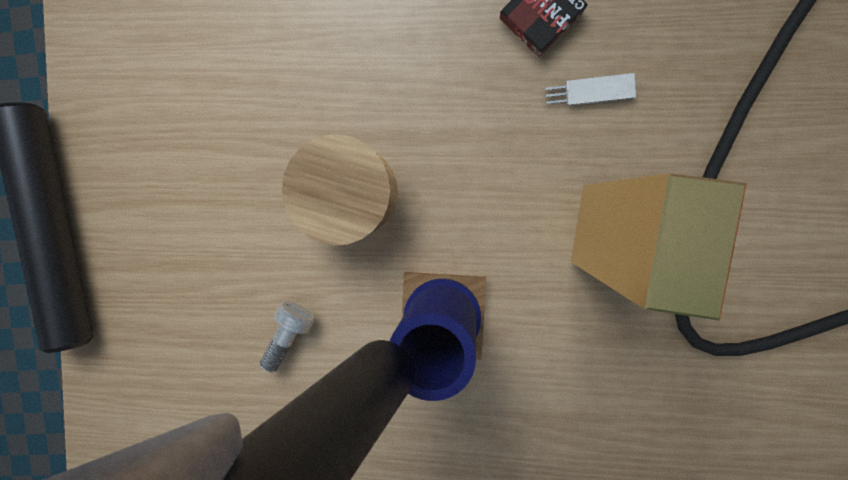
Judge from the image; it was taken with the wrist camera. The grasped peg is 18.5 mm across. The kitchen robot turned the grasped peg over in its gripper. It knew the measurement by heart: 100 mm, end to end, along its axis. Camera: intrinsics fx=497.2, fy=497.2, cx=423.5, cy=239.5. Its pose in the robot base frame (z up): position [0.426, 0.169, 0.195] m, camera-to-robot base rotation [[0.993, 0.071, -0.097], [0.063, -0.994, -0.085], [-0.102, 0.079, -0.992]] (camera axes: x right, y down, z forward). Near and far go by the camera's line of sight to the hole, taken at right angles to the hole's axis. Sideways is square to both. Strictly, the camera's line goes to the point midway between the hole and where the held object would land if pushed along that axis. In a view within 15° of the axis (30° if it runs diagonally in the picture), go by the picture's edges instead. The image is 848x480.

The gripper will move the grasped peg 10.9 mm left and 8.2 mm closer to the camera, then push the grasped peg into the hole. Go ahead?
Not yet. That move goes the wrong way. Tilt the grasped peg's tail end 6° right, pivoting on its tip. Move the grasped peg 10.9 mm right and 8.2 mm closer to the camera. Then push it straight in.
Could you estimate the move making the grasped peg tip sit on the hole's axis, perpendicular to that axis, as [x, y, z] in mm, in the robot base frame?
[12.9, 4.4, 0.0]
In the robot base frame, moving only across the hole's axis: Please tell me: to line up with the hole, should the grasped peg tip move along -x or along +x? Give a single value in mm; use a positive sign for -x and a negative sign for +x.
-12.9
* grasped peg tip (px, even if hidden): x=384, y=370
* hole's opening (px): x=430, y=357
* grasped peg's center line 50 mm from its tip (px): x=314, y=445
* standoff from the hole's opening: 2.2 mm
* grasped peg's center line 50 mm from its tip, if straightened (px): x=336, y=460
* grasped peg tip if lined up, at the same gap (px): x=430, y=359
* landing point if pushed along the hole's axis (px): x=385, y=367
